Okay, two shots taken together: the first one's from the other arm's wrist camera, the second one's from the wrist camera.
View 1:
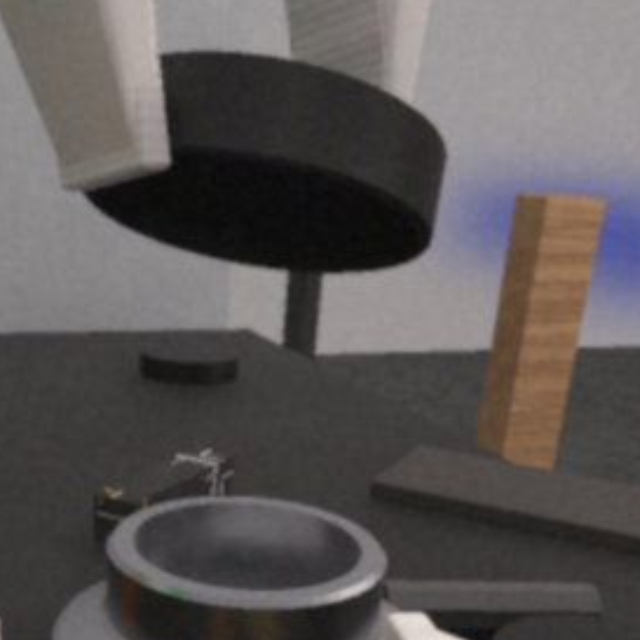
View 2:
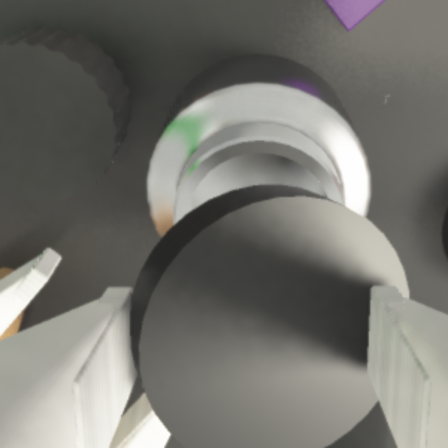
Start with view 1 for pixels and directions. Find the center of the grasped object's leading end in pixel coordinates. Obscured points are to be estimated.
(254,220)

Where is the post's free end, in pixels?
(247,542)

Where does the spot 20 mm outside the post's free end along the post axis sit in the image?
(256,419)

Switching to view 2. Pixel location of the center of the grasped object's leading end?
(261,315)

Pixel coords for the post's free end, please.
(259,221)

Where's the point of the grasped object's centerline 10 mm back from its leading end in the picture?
(281,336)

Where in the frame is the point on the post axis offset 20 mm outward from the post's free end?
(260,258)

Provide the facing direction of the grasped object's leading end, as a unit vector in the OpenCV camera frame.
[-0.35, -0.29, 0.89]

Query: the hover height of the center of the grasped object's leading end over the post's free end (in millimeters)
48.0

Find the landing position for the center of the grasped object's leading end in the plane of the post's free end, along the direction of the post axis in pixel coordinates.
(259,210)

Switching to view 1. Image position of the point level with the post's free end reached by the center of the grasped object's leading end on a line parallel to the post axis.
(233,536)

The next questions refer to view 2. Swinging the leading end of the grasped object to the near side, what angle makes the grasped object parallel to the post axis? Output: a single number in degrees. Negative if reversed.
10

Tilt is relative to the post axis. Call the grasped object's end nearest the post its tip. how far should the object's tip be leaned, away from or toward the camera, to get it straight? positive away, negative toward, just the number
-10°

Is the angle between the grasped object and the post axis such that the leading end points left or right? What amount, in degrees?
20° left

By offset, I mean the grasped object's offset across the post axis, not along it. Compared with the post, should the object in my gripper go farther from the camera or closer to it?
It should go farther from the camera.

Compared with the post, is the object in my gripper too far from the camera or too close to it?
It's too close to the camera.

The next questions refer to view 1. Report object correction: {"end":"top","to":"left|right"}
{"end":"top","to":"left"}

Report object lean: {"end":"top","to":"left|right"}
{"end":"top","to":"right"}
